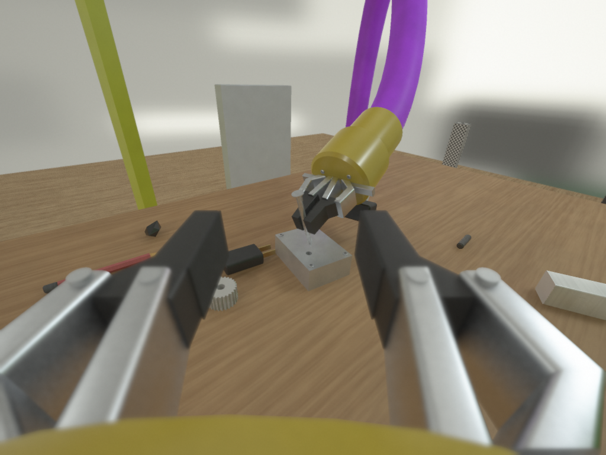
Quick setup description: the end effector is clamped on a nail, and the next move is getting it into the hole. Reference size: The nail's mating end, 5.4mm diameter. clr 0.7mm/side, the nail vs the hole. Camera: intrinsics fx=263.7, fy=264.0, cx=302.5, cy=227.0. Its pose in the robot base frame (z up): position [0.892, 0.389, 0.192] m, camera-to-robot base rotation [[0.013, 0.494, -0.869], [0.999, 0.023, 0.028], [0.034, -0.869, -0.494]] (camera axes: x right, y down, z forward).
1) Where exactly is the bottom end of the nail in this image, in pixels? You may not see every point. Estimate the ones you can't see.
(311, 246)
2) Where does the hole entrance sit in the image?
(308, 253)
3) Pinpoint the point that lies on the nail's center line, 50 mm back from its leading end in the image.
(301, 209)
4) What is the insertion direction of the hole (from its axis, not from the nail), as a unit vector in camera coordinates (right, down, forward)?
[-0.03, 0.87, 0.49]
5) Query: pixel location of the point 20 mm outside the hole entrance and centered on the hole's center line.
(309, 237)
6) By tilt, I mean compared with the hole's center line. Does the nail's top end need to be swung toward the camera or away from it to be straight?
The top end needs to be swung away from the camera.
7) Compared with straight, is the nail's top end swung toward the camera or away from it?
The top end is swung toward the camera.
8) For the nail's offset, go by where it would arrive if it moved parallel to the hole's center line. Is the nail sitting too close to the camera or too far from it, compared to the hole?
Too far
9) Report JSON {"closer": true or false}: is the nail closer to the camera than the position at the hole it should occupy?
{"closer": false}
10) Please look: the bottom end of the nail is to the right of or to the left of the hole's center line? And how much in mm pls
right, 2 mm
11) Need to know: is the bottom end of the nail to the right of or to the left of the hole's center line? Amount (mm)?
right, 2 mm
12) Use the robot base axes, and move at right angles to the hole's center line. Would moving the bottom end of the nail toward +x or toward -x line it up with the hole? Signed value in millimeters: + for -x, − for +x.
-6
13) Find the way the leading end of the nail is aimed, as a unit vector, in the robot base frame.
[-0.14, 0.24, -0.96]
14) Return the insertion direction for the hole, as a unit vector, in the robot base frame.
[0.00, 0.00, -1.00]
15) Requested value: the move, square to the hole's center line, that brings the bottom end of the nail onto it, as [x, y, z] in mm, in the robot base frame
[6.3, -2.5, 0.0]
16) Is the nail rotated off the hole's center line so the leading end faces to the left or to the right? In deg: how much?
right, 13°
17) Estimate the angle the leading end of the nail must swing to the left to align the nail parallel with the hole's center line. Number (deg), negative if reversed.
13
